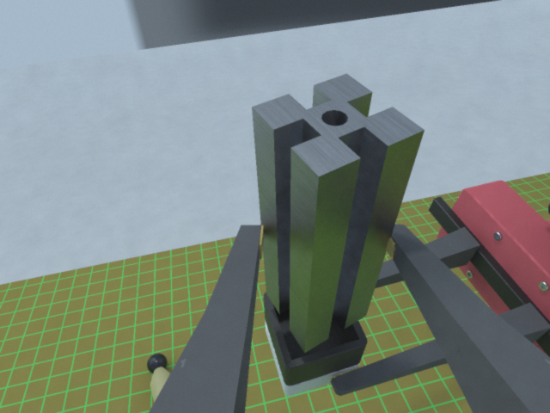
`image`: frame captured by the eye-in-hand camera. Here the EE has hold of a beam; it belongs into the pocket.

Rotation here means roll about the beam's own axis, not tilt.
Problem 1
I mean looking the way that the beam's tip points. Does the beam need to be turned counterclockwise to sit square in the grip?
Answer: No

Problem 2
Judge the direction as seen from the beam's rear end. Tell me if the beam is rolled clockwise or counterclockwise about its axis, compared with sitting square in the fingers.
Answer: Counterclockwise
